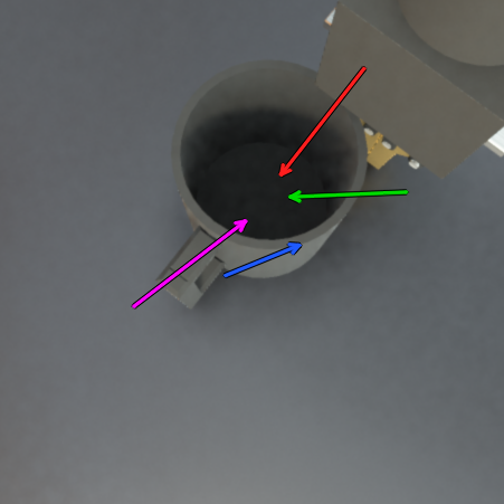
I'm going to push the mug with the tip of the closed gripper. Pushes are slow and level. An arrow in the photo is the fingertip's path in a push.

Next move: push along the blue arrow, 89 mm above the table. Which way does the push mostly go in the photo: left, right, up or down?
right

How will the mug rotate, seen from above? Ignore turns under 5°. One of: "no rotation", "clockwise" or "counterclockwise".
counterclockwise
